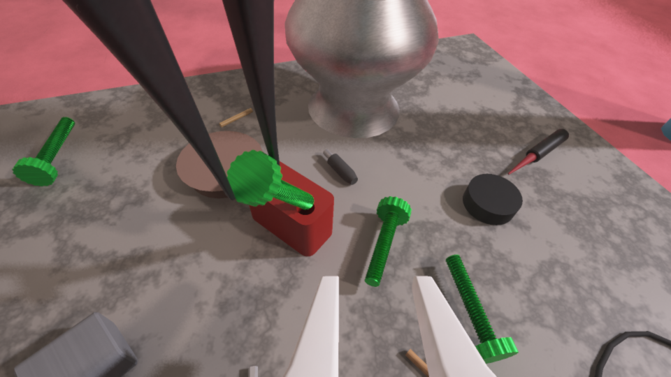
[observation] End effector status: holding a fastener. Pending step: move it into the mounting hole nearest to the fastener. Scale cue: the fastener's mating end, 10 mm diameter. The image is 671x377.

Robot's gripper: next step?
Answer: Tilt the fastener's top 23° to the right and 25° further from the camera, pivoting on its tip. Move the fastener 1.0 mm to the left and 0.9 mm nearer to the camera. Then push it straight in.
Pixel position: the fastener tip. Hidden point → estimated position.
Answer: (306, 201)
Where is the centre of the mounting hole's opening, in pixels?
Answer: (305, 207)
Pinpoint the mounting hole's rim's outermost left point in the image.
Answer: (296, 208)
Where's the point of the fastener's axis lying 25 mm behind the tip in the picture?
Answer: (287, 193)
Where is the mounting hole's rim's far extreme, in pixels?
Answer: (305, 200)
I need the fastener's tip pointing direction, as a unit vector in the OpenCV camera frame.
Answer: [0.31, 0.20, 0.93]
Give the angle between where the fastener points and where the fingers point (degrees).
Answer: 30
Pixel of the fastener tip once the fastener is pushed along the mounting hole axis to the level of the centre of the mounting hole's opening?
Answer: (307, 206)
